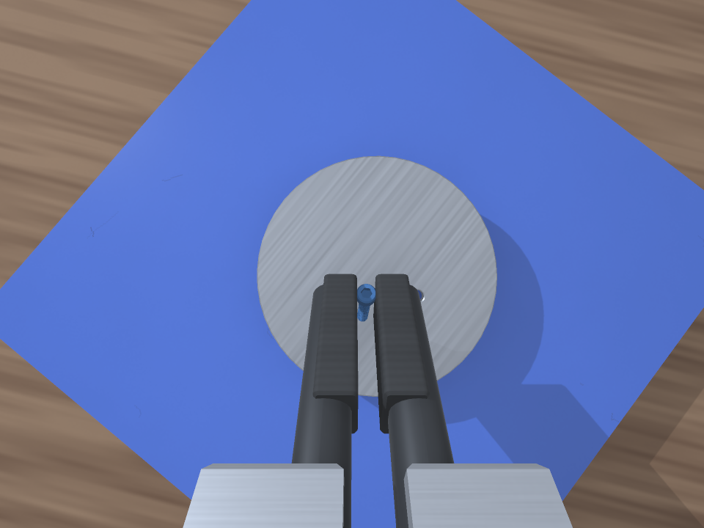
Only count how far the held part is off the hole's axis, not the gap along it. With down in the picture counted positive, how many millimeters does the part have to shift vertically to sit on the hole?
-5.6 mm

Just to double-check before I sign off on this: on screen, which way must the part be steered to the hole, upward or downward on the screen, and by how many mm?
Upward, 5.6 mm

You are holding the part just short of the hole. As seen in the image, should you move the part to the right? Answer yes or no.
Yes

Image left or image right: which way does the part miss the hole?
Image left

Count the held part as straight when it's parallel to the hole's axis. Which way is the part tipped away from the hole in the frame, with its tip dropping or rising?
dropping

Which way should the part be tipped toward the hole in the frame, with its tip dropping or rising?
rising
